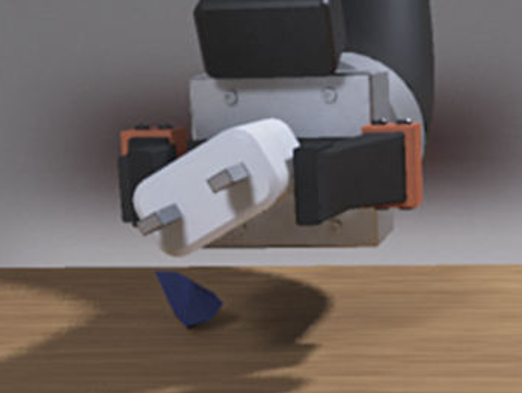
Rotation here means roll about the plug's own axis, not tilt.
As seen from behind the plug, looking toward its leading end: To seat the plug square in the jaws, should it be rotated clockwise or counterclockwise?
counterclockwise
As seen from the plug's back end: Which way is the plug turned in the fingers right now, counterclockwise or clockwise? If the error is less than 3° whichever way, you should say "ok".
clockwise
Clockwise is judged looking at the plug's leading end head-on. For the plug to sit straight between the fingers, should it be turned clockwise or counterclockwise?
clockwise
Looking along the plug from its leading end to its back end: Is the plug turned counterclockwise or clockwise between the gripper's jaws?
counterclockwise
